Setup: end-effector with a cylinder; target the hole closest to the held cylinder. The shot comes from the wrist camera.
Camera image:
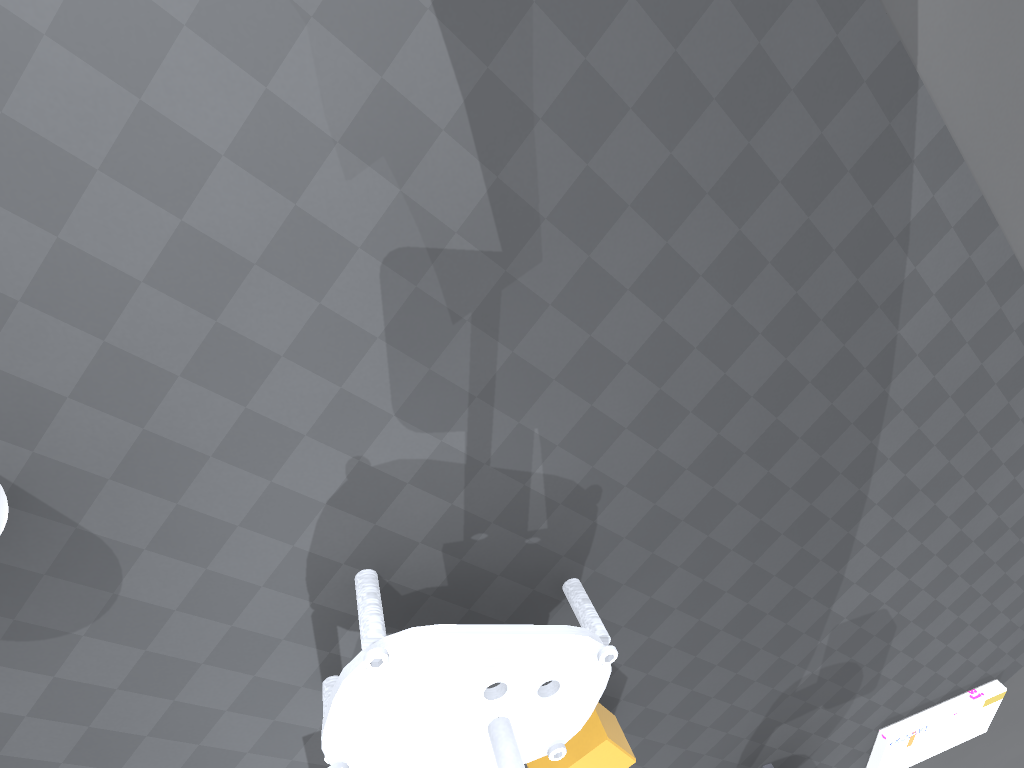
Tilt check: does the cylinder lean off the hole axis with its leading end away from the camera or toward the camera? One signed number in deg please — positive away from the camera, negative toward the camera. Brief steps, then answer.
If it were straight, the cylinder would be seen about 59° from end-on
It's seen about 51° from end-on
Its back end leans 59 - 51 = 8° toward the camera, so its leading end points away from the camera
Answer: +8
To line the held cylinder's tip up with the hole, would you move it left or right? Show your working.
Leading end at [498, 725], hole at [495, 691]
Gap along the axis ≈ 7.5 mm
Pushed straight in, it lands at [489, 693]
Its miss has a component of 6.8 px left
Scale that way ≈ 4.65 px/mm
Offset = 6.8 / 4.65 = 1.5 mm
Answer: Right
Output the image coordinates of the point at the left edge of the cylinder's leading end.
[487, 729]
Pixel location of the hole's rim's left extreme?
[483, 696]
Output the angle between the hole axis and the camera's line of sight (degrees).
56
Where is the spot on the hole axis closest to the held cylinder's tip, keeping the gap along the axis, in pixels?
[505, 722]
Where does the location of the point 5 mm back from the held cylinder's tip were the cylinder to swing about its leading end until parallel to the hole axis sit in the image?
[505, 748]
